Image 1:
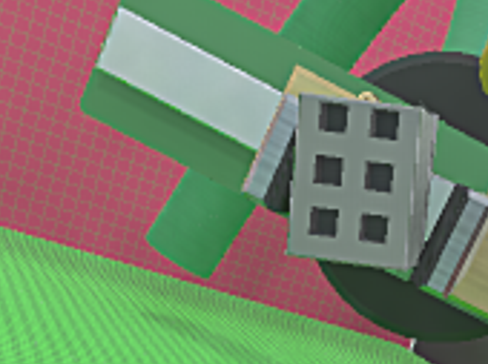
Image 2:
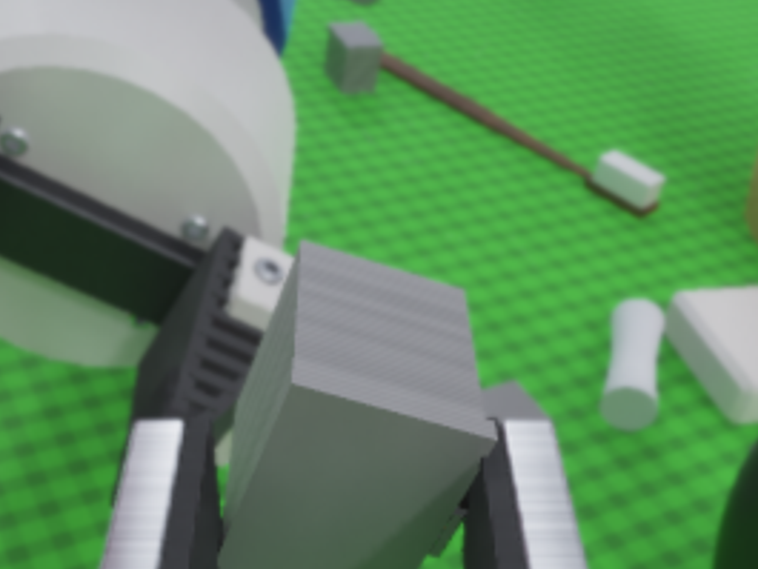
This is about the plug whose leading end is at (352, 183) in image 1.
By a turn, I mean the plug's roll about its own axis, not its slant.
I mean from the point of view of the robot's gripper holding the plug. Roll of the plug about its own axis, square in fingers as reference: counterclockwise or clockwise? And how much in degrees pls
20° clockwise
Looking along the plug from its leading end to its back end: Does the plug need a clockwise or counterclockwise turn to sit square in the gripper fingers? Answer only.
clockwise
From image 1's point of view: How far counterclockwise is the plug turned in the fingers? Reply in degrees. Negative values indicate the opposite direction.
20
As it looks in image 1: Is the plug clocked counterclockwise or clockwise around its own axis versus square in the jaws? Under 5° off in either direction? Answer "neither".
counterclockwise
